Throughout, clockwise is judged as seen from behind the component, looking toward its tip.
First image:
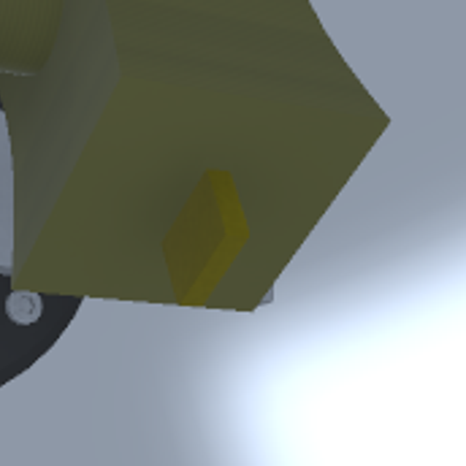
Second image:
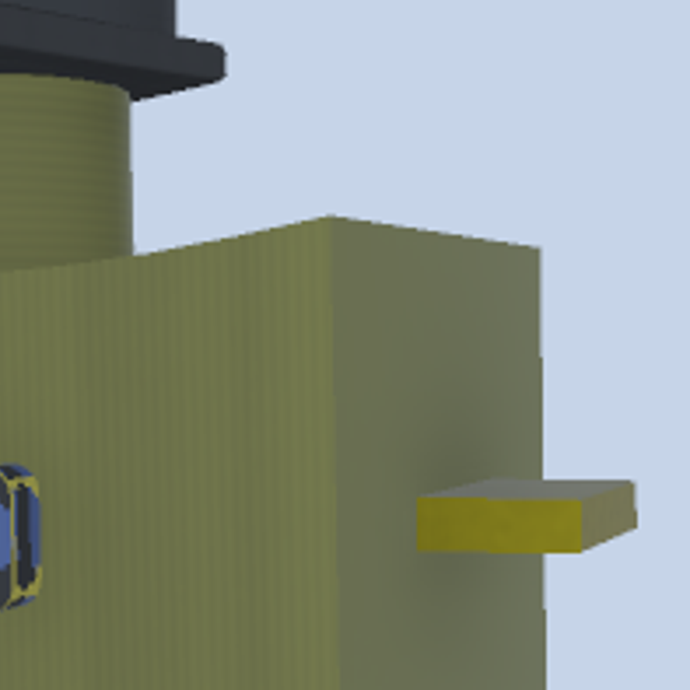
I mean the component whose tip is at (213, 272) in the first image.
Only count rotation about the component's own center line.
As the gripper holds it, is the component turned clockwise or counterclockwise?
Clockwise
